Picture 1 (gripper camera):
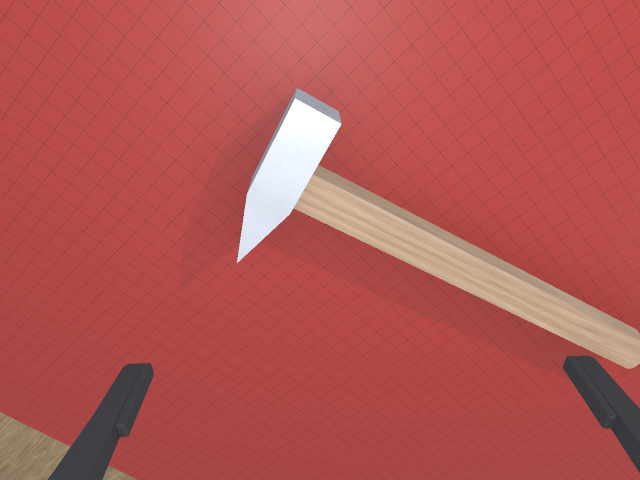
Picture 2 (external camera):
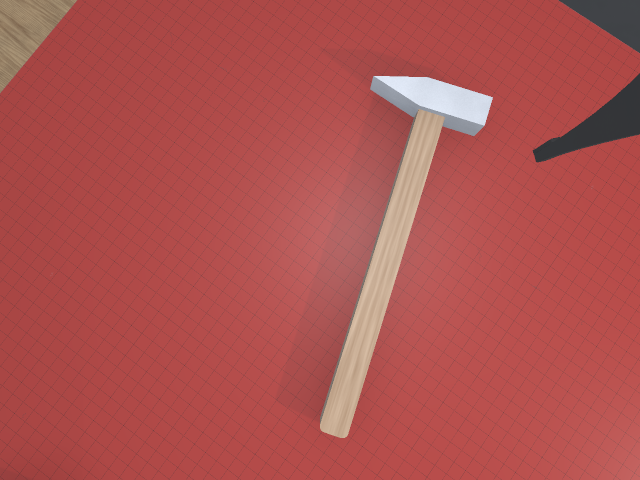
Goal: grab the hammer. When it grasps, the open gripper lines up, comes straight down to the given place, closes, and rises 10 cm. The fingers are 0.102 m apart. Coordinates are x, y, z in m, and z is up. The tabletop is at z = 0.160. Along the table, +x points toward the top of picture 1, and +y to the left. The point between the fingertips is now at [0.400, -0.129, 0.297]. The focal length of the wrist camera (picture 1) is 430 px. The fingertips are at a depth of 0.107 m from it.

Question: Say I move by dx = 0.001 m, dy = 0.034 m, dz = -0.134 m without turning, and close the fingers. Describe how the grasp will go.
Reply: It's held firmly, and lifts cleanly.

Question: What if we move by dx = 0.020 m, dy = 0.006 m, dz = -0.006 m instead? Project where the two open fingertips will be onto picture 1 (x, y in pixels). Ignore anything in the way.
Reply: [118, 288] and [551, 281]

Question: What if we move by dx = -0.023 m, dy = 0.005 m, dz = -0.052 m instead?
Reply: [195, 306] and [463, 302]

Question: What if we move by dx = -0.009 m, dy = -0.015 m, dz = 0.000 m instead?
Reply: [218, 390] and [611, 384]
